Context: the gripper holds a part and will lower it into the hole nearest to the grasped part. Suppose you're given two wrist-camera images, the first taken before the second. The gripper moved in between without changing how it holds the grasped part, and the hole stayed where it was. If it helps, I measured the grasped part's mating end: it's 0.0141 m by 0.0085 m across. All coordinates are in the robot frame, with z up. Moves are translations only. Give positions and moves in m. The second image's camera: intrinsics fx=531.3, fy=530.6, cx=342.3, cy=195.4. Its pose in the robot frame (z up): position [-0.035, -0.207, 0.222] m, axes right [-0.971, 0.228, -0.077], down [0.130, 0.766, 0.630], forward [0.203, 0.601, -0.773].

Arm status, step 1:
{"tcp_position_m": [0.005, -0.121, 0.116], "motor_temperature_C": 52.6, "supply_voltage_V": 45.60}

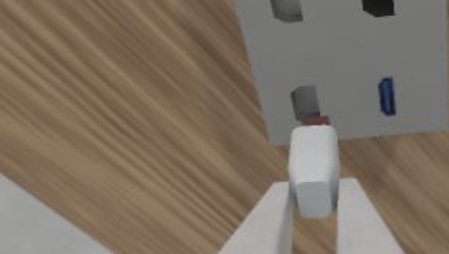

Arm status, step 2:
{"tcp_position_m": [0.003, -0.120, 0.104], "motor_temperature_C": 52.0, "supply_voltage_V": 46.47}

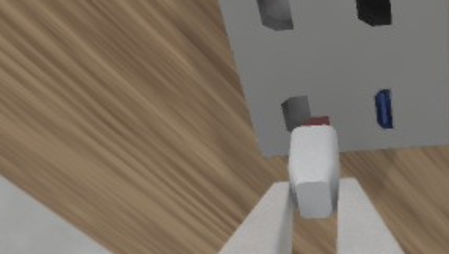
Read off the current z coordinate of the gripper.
0.104
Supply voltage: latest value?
46.47 V
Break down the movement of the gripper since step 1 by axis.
[-0.002, 0.001, -0.012]
